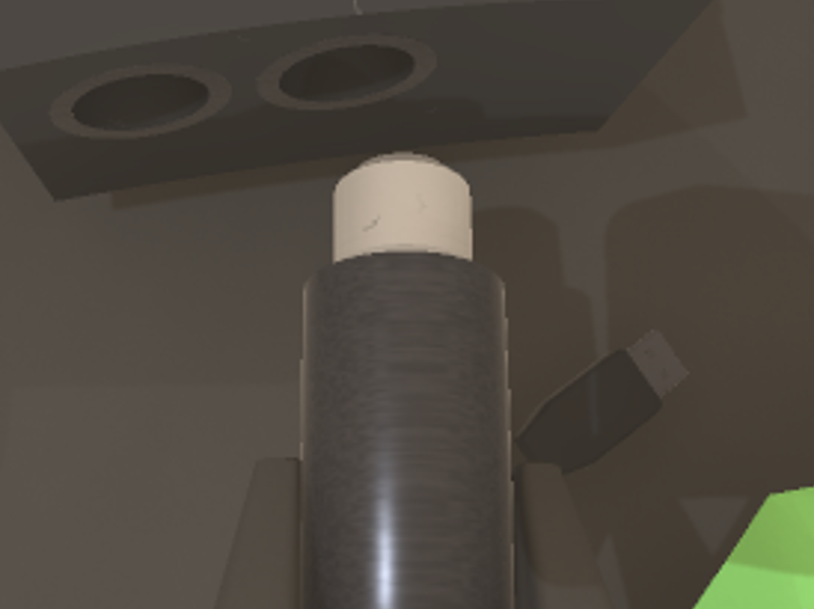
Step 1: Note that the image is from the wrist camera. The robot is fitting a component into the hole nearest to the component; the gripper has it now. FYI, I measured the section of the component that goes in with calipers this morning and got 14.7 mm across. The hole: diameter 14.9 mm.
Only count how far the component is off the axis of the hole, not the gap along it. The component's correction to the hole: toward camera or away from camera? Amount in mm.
Toward camera, 4.9 mm.
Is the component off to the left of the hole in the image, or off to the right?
It's off to the right.
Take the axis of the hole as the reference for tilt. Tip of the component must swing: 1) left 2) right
1
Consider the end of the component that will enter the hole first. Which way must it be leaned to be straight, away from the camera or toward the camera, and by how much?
Toward the camera, 12.4°
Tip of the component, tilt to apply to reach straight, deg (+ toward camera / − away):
12.4°
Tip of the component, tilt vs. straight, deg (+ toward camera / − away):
-12.4°
